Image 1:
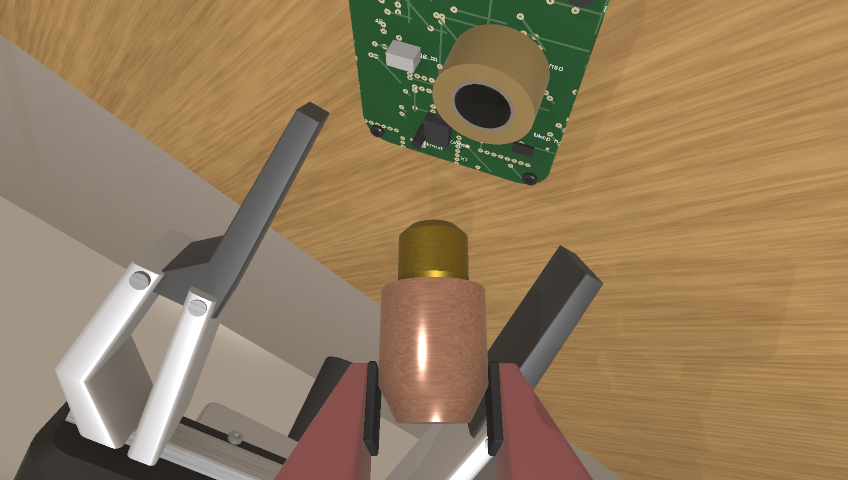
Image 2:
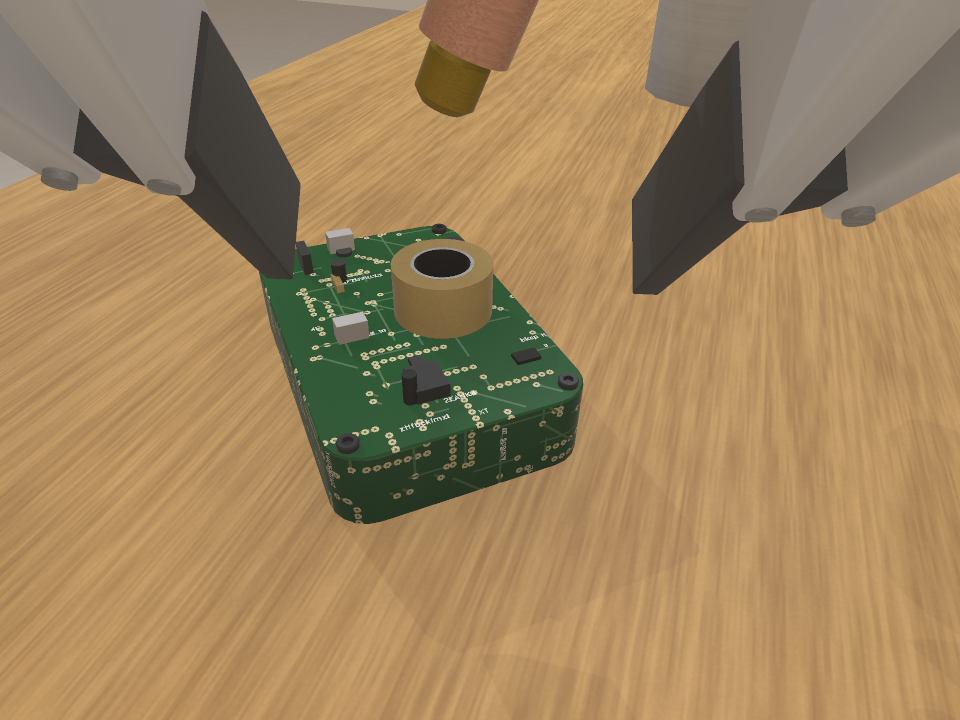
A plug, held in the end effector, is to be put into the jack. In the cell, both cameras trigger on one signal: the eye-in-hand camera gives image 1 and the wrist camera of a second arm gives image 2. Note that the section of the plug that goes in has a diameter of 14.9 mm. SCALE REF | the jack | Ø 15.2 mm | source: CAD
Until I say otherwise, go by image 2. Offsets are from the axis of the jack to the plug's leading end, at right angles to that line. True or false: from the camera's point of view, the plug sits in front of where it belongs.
False
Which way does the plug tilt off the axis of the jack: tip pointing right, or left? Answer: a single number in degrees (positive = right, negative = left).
-22.7
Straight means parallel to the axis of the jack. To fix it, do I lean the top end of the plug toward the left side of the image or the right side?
Left side
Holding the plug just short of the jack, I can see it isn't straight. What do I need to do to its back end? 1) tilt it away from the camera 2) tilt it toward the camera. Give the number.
1
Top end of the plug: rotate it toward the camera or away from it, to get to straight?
Away
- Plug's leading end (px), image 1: (433, 228)
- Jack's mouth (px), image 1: (482, 107)
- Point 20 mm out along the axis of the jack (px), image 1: (456, 165)
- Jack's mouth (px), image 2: (442, 262)
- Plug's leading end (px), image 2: (441, 105)
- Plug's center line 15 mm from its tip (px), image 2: (466, 42)
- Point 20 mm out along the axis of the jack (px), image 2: (440, 192)
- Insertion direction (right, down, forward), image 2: [-0.02, 0.79, 0.61]
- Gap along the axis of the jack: 40.0 mm
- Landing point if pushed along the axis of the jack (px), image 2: (443, 257)
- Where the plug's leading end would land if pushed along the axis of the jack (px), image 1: (489, 100)
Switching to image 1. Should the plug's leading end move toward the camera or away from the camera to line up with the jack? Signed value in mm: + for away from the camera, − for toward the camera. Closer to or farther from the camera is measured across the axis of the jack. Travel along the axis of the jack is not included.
3.1
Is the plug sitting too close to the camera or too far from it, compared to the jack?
Too close
